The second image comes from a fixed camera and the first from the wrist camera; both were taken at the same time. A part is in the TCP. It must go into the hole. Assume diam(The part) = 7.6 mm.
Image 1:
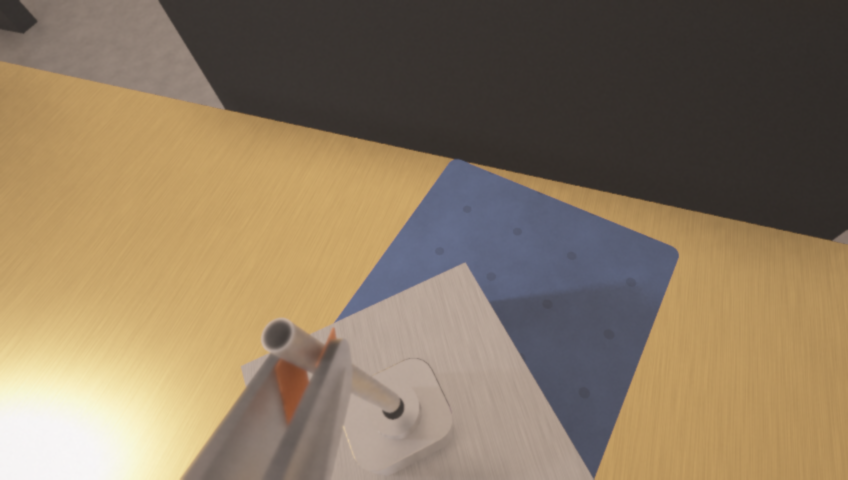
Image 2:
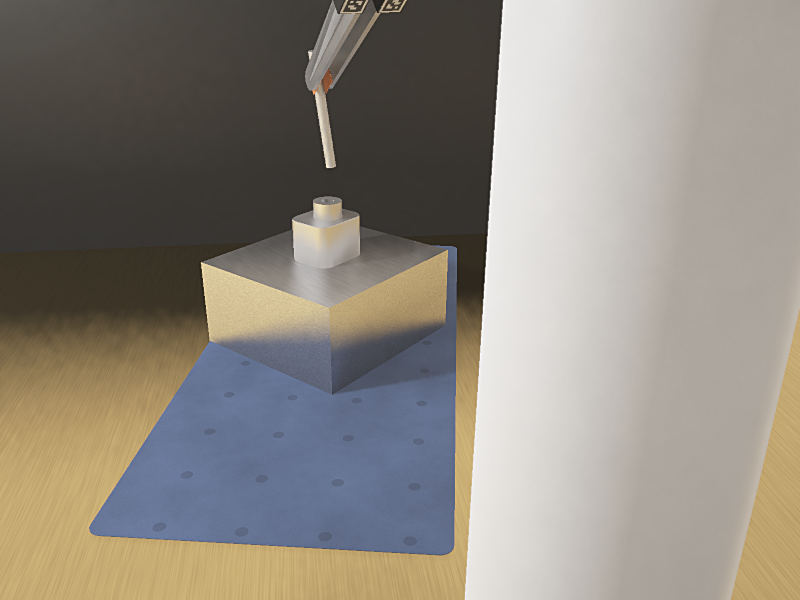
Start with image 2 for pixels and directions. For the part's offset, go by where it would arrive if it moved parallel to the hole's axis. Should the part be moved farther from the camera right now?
Yes

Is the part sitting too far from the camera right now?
No

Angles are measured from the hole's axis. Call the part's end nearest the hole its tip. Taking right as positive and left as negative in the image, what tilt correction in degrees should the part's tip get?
-7°

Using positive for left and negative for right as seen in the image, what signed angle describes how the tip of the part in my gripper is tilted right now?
-7°

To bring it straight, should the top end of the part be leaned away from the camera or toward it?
Lean it 4 degrees away from the camera.

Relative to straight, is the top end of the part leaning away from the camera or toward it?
It leans 4 degrees toward the camera.

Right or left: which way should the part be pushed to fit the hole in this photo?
It should be pushed to the left.

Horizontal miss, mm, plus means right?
4 mm

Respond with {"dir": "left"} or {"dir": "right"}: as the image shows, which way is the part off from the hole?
{"dir": "right"}
